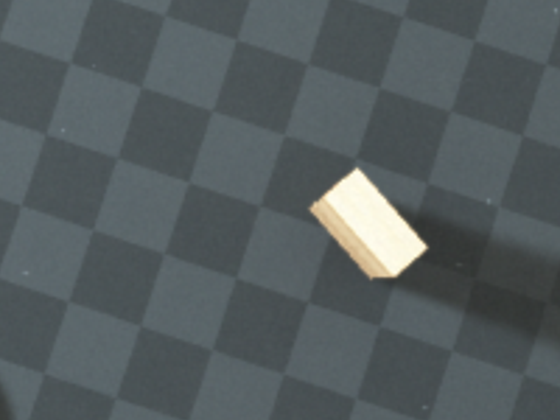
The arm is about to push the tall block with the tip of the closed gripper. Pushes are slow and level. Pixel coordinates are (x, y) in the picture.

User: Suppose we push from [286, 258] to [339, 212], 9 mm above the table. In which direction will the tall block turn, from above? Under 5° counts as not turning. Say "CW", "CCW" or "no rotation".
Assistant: CW
